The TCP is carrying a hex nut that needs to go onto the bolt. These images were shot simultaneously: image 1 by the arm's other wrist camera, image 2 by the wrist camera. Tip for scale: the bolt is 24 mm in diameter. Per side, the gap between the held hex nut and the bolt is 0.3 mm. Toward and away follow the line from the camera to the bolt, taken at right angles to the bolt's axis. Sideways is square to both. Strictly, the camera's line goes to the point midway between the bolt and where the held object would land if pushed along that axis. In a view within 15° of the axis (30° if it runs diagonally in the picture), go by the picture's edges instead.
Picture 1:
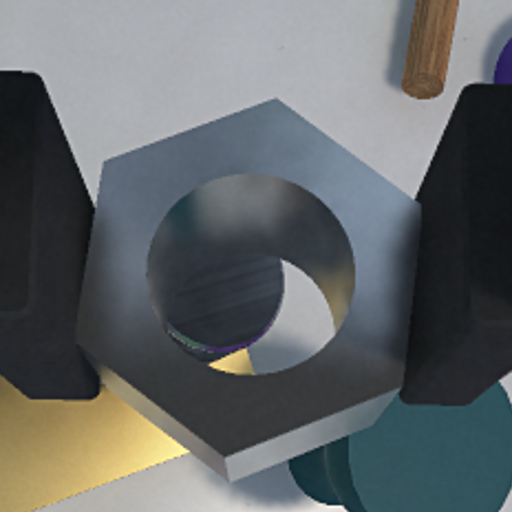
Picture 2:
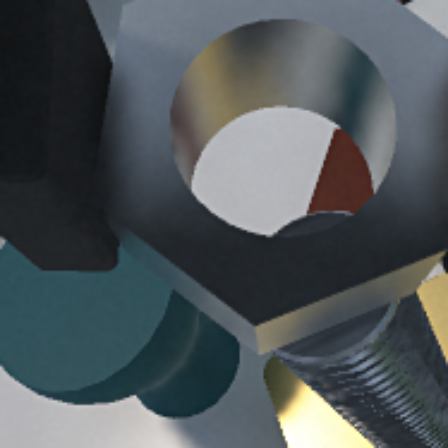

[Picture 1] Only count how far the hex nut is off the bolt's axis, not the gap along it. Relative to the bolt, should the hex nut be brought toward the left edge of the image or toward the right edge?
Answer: It should be brought toward the left edge.
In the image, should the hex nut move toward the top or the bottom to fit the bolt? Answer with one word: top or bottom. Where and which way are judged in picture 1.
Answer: top
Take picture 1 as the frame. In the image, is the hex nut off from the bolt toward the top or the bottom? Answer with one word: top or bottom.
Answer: bottom
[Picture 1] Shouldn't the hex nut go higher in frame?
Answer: Yes
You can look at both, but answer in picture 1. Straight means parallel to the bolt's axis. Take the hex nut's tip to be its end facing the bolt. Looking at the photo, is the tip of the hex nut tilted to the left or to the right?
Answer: To the right.
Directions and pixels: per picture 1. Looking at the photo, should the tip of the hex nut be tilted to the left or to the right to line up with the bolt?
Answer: To the left.
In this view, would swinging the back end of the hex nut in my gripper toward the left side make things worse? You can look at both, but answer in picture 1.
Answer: Yes
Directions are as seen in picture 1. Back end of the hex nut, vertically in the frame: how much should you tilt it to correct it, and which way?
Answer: 10°, down
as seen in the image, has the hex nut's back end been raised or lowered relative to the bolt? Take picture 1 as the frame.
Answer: it's been raised.
